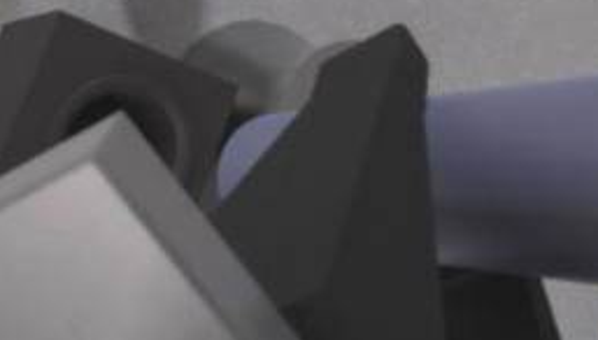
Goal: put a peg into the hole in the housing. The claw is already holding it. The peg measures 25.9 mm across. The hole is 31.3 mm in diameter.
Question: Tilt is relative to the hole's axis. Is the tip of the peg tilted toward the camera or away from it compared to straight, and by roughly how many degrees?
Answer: Away from the camera, 4°
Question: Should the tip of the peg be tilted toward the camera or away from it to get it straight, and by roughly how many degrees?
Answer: Toward the camera, 4°
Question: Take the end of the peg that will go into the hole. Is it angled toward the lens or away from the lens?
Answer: Away from the lens
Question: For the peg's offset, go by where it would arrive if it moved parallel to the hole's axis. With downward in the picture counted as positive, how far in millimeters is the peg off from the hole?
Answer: +2 mm
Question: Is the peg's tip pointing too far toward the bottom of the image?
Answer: Yes
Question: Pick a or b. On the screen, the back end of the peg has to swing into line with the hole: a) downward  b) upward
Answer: a
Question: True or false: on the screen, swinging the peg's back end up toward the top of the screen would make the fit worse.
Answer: True
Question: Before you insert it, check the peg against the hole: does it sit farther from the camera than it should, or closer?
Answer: Farther
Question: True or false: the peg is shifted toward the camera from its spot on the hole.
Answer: False
